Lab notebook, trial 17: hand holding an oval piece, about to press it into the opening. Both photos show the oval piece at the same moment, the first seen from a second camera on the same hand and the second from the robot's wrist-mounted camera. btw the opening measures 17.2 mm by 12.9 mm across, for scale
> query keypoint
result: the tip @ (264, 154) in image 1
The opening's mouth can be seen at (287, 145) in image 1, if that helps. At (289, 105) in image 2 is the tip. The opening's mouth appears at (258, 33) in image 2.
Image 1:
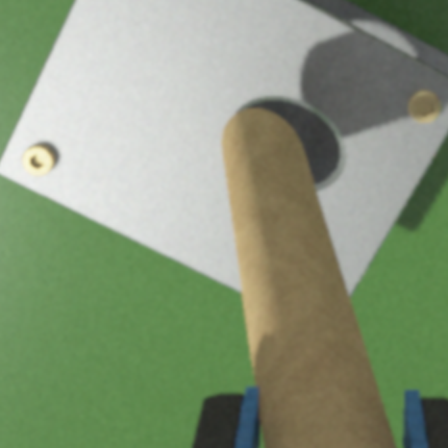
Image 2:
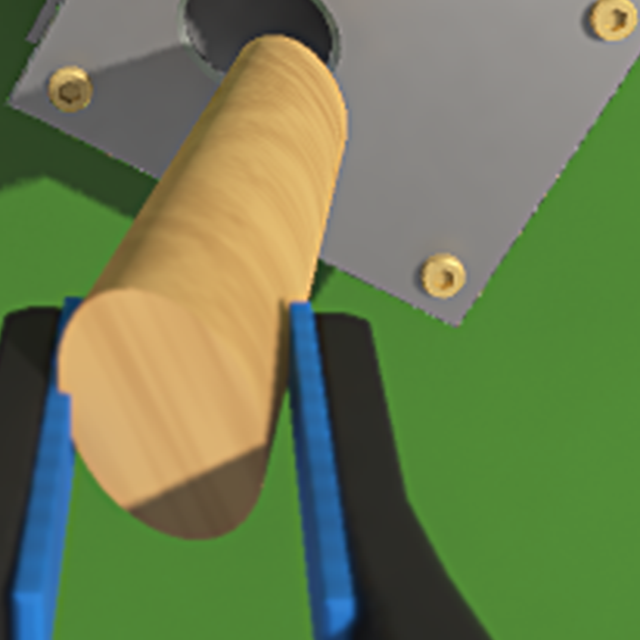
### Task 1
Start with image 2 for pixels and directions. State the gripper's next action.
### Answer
Swing the oval piece's rear end 9 degrees to the right and 10 degrees further from the camera, pivoting on its tip. Turn it 34 degrees anticlockwise, as seen from its rear end. Shift the oval piece 2.2 mm to the left and 3.1 mm nearer to the camera. Then push it straight in.
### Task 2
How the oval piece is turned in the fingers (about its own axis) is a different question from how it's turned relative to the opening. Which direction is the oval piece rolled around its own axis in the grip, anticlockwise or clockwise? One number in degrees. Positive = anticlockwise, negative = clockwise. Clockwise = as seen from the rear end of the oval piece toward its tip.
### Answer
27
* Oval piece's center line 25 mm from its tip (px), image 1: (285, 248)
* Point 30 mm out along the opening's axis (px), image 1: (275, 218)
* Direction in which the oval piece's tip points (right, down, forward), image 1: [-0.15, -0.41, 0.90]
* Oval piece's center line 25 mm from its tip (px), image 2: (257, 183)
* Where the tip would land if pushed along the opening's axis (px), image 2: (281, 57)
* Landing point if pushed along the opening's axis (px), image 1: (270, 128)
